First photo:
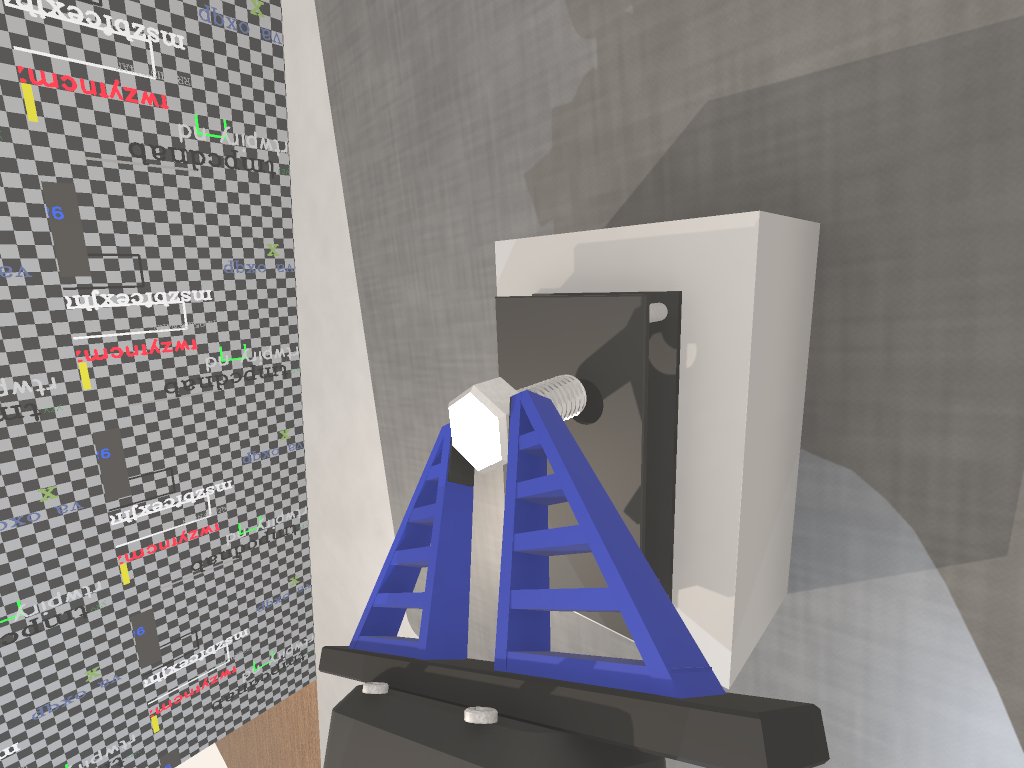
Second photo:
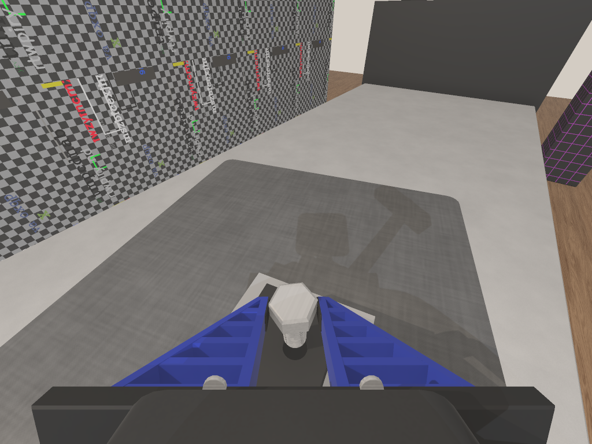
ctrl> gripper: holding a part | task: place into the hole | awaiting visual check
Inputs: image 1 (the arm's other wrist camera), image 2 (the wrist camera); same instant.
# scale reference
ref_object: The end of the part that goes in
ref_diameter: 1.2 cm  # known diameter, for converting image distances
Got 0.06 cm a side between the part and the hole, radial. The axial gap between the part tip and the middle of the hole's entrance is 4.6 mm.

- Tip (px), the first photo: [569, 394]
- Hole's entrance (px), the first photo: [583, 402]
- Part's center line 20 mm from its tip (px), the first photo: [521, 413]
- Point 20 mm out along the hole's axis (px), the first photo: [537, 417]
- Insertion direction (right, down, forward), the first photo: [0.68, -0.19, 0.71]
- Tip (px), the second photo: [295, 336]
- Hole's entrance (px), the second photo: [295, 346]
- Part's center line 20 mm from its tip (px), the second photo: [293, 318]
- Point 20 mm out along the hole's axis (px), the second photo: [295, 328]
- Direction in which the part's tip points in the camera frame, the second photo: [0.03, 0.73, 0.68]
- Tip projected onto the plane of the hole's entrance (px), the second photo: [295, 340]
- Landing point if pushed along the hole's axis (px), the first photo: [579, 391]
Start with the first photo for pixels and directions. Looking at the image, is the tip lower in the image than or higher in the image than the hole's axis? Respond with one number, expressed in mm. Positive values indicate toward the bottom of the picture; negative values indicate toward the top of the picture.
-3.1
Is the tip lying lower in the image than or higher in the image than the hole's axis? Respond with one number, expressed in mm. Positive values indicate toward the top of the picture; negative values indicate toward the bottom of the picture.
3.1
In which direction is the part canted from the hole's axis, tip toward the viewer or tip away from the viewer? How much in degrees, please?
2° toward
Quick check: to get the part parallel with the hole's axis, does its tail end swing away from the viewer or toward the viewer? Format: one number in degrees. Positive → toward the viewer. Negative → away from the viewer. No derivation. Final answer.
2
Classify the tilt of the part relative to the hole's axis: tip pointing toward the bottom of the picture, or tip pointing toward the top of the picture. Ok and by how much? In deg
2° up
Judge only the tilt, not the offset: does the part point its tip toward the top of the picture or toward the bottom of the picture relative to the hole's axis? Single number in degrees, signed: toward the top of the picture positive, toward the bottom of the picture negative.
2
